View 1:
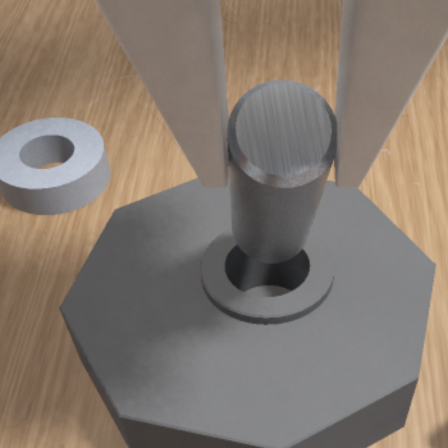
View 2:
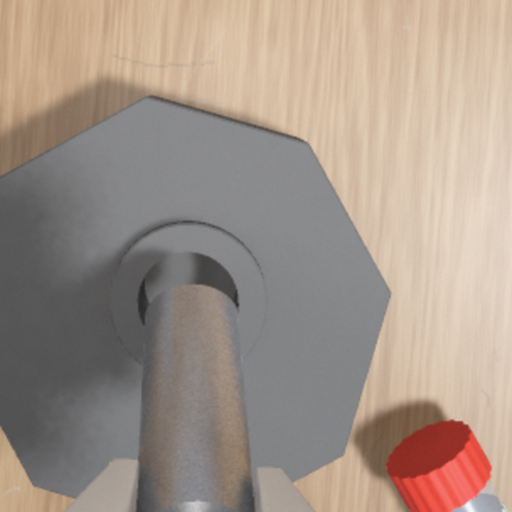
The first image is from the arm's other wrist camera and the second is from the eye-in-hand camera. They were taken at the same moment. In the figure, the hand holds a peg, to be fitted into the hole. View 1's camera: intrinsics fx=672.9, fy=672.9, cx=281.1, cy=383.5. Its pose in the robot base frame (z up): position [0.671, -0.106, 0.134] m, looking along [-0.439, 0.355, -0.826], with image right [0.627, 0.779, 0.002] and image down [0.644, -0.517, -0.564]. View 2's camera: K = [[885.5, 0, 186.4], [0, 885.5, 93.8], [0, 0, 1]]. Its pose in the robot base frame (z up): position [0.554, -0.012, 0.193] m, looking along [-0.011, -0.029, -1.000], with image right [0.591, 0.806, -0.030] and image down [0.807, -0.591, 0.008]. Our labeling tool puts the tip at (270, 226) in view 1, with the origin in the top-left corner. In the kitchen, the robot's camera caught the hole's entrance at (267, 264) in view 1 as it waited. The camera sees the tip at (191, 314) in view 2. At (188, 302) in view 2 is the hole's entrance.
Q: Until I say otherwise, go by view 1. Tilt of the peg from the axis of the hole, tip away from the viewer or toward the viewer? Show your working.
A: If it were straight, the peg would be seen about 48° from end-on
It's seen about 18° from end-on
Its back end leans 48 - 18 = 30° toward the viewer, so its tip points away from the viewer
Answer: Away

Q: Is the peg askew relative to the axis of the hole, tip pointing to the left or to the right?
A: Left

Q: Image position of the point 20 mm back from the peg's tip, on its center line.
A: (275, 191)

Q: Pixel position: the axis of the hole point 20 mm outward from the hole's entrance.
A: (265, 194)

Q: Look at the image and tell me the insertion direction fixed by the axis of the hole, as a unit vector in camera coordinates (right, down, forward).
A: [0.00, 0.56, 0.83]

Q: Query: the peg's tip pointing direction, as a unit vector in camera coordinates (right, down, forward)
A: [-0.06, 0.09, 0.99]

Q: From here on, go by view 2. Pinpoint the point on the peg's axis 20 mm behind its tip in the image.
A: (193, 403)

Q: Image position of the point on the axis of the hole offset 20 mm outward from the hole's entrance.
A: (184, 331)

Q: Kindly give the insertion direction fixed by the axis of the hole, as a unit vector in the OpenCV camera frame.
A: [0.03, -0.01, 1.00]

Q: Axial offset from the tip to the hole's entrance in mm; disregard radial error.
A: 11.0 mm

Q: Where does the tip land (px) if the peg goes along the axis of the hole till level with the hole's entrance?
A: (193, 300)

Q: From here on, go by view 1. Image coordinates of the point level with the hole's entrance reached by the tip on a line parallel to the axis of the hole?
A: (271, 263)
